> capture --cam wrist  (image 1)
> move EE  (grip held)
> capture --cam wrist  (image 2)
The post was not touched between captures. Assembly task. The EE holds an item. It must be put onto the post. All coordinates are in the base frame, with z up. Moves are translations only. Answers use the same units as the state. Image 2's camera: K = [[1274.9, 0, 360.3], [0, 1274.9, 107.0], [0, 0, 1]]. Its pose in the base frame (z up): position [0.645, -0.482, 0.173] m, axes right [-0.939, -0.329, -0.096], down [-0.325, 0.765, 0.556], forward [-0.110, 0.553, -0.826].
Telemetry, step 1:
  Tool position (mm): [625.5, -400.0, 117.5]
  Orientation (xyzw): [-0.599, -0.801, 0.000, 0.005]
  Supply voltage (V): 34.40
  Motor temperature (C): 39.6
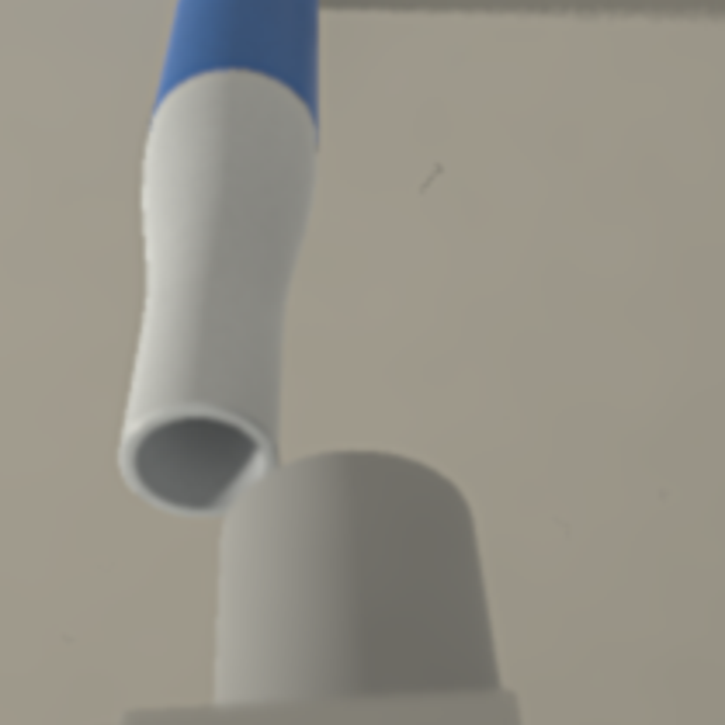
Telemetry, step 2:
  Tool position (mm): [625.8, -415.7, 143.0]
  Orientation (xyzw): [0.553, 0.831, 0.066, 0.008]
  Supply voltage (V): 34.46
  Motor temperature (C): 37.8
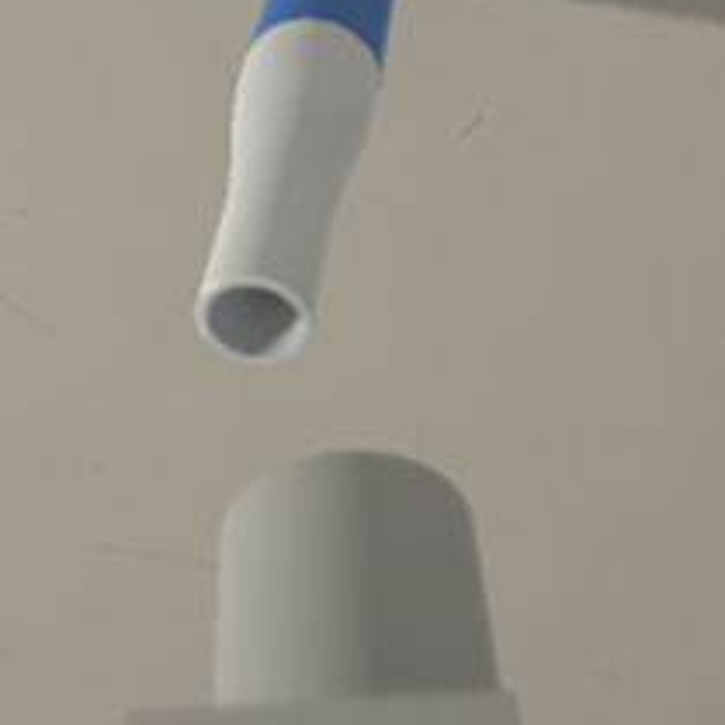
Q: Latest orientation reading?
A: [0.553, 0.831, 0.066, 0.008]
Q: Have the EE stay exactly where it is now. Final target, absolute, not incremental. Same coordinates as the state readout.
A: [625.8, -415.7, 143.0]
